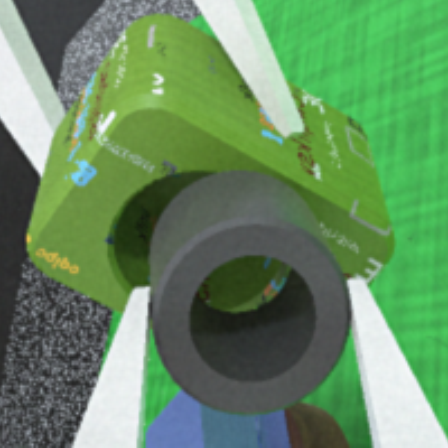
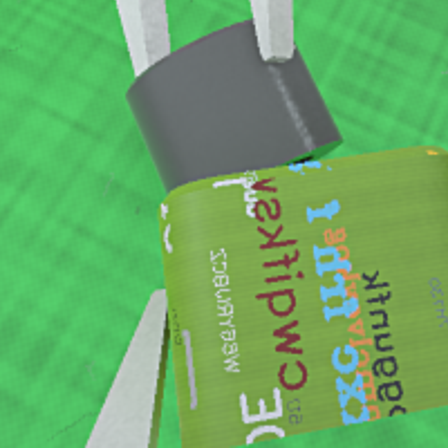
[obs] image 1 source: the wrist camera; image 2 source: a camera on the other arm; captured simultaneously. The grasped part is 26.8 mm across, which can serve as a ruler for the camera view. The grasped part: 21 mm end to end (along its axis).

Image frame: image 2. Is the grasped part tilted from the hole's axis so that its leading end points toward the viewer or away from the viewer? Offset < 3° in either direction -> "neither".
Away

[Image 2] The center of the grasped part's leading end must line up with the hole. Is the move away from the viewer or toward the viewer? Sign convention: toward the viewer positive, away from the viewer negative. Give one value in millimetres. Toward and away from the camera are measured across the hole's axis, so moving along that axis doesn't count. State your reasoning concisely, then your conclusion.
Image 2: leading end at [262, 182], hole at [302, 201]
Image 1: leading end at [236, 257], hole at [199, 248]
Let g be the gap along the axis, d the offset away from image 2's camera, and s the offset to the right in image 2
s ≈ -5.2 mm
In image 2 it looks 3.6 mm out along the axis: 0.98 g - 0.19 d = 3.6
In image 1 it looks 5.8 mm across the axis (right is positive): 0.78 d - 0.62 s = 5.8
Solving: g = 4.3 mm, d = 3.3 mm
So: 3.3

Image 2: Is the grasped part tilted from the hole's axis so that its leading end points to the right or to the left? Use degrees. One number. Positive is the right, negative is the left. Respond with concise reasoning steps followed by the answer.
Leading end at [262, 182]
20 mm back along its center line: [206, 59]
If it were straight, that would be at [242, 53]
The difference has a component of 36.5 px to the left
At about 6.5 px/mm, that's 36.5 / 6.5 = 5.6 mm
Its back end leans asin(5.6 / 20) = 16° that way, so its leading end points to the right
So: 16

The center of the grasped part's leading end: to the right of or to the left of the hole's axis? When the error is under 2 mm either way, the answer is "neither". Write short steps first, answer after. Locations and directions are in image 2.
Leading end at [262, 182], hole at [302, 201]
Gap along the axis ≈ 4.3 mm
Pushed straight in, it lands at [267, 212]
Its miss has a component of 36.2 px to the left
Scale that way ≈ 7.01 px/mm
Offset = 36.2 / 7.01 = 5.2 mm
So: Left
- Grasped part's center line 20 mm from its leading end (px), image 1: [252, 316]
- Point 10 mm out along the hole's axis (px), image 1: [198, 294]
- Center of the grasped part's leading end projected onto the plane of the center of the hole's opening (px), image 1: [236, 238]

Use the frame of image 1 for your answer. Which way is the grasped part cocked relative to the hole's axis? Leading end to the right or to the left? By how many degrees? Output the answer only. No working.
Left, 4°

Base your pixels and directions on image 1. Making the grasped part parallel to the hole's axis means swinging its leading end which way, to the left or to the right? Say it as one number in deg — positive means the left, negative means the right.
-4
